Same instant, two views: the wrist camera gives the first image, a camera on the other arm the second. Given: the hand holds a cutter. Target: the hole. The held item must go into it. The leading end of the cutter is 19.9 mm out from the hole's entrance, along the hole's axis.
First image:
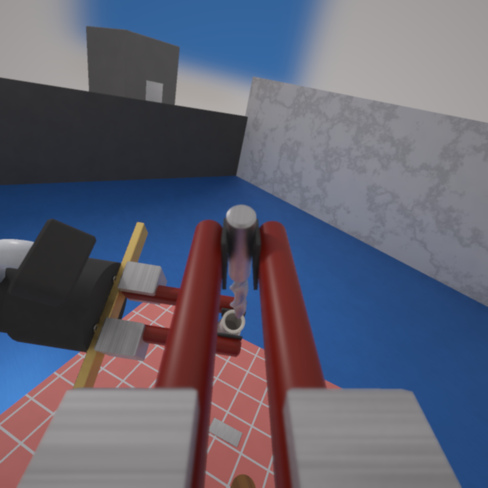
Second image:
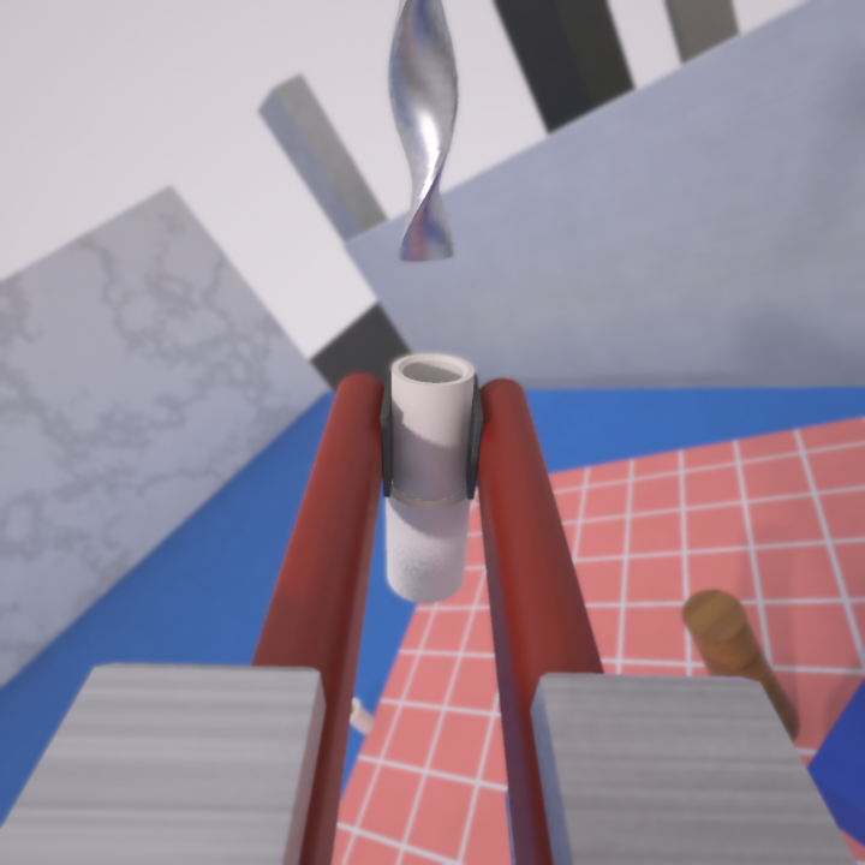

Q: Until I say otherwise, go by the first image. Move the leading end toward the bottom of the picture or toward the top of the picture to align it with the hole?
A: down
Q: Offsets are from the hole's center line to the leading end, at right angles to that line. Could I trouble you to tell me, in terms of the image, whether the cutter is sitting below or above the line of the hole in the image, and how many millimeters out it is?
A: Above, 1.7 mm
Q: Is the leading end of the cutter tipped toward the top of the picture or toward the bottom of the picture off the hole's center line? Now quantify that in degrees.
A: 4.0 degrees down
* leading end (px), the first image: (238, 311)
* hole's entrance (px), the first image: (233, 321)
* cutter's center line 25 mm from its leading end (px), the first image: (238, 295)
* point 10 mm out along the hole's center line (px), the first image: (235, 317)
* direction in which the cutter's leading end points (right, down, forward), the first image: [-0.03, 0.53, 0.85]
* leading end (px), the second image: (427, 256)
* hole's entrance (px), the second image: (433, 368)
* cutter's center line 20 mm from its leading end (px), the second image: (423, 112)
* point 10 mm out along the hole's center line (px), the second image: (435, 315)
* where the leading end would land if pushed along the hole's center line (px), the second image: (424, 368)
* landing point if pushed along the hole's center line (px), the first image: (233, 318)
